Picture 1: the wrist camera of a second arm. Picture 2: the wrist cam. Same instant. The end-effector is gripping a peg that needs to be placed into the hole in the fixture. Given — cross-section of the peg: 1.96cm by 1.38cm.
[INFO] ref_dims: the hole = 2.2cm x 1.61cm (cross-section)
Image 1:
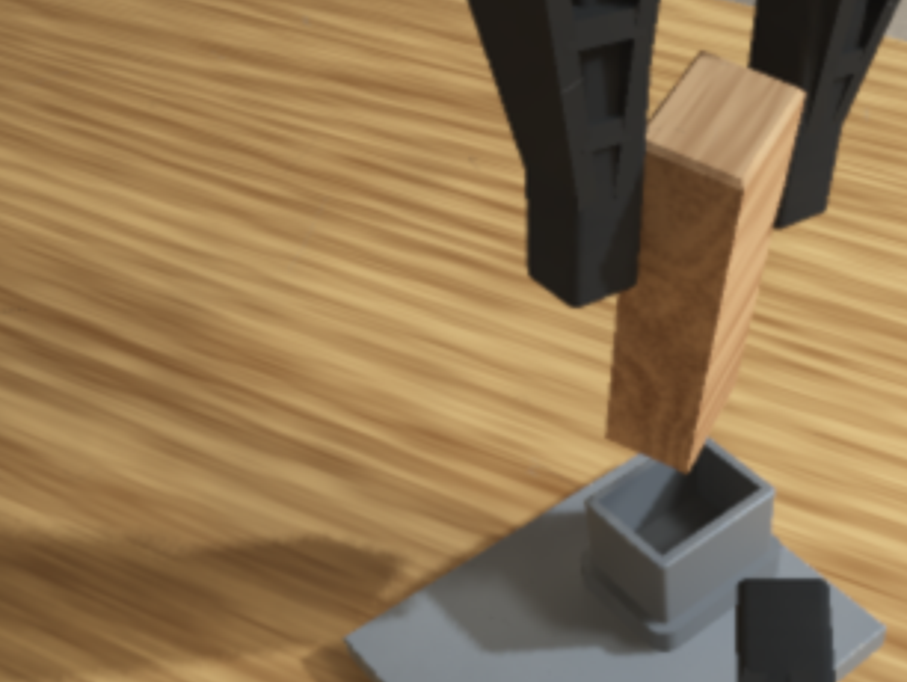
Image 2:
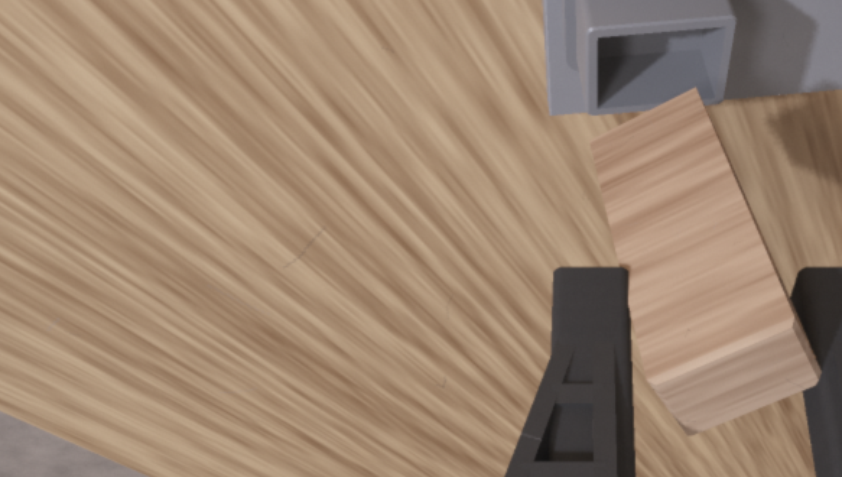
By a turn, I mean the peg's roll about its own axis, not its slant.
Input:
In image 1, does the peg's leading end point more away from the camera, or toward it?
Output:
away
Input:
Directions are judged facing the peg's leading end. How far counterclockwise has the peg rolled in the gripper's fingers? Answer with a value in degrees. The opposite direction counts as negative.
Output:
-26
